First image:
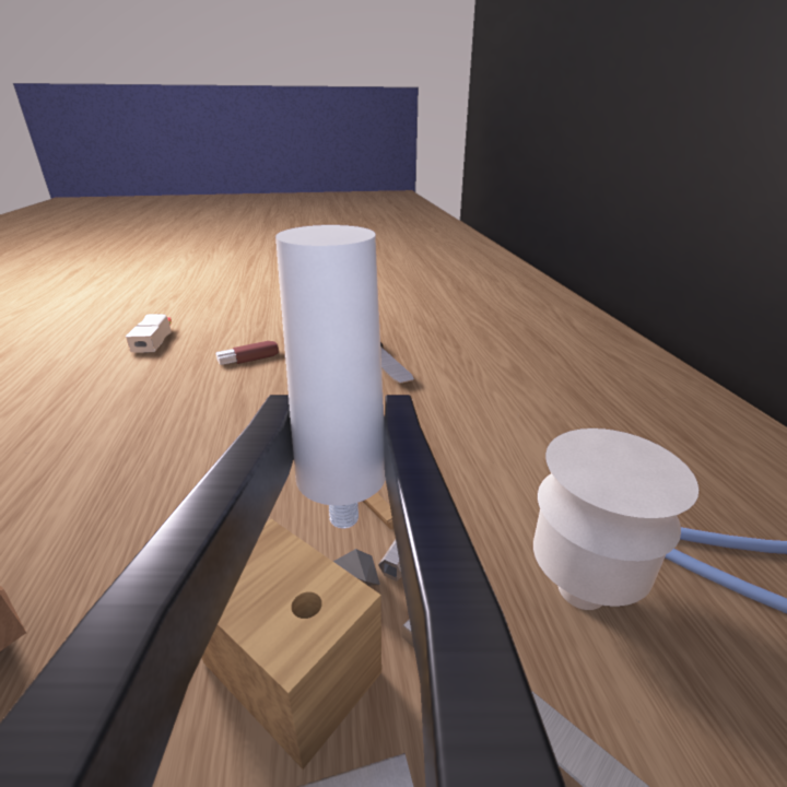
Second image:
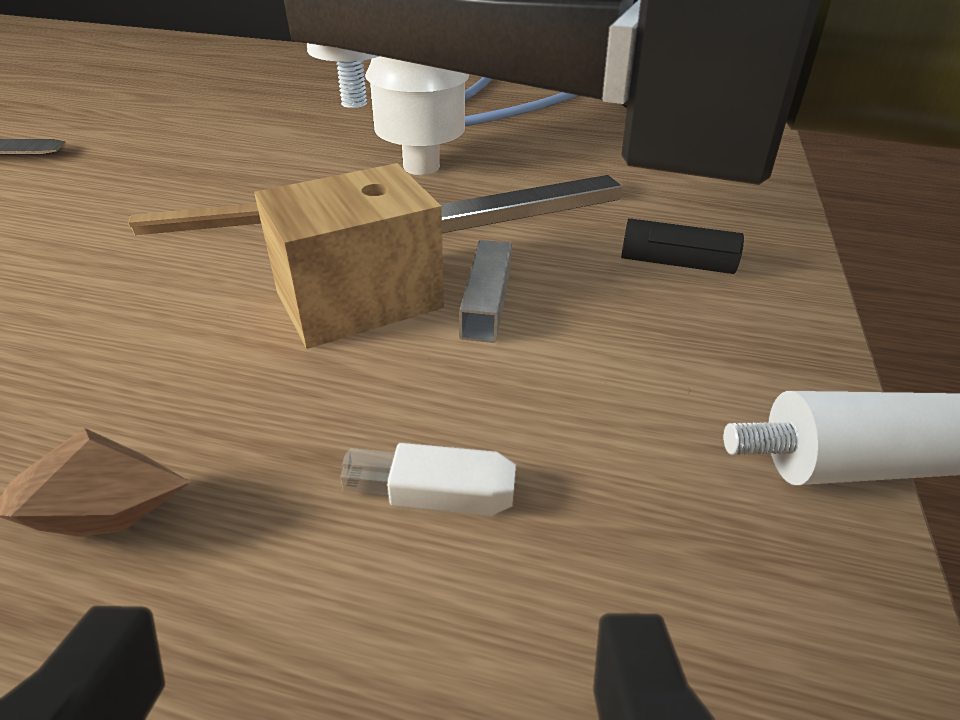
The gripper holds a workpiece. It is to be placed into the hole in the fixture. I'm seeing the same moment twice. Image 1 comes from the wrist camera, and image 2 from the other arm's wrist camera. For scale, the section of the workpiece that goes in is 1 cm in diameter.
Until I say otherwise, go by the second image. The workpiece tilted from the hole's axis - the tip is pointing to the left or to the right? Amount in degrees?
0°
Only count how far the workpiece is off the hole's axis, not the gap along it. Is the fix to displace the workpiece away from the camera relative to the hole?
No
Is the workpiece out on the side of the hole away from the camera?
Yes
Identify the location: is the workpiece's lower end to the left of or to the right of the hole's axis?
left
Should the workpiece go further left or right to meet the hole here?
right
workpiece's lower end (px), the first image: (344, 518)
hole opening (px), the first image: (306, 604)
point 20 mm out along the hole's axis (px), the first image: (301, 565)
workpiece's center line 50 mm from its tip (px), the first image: (336, 391)
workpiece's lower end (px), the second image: (354, 104)
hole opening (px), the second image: (375, 189)
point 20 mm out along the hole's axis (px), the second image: (370, 139)
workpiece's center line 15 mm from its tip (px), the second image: (349, 62)
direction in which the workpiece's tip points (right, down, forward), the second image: [-0.02, 0.76, 0.65]
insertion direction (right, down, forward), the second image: [-0.02, 0.76, 0.65]
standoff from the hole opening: 27 mm
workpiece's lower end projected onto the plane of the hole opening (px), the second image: (361, 170)
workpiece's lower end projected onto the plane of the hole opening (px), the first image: (347, 571)
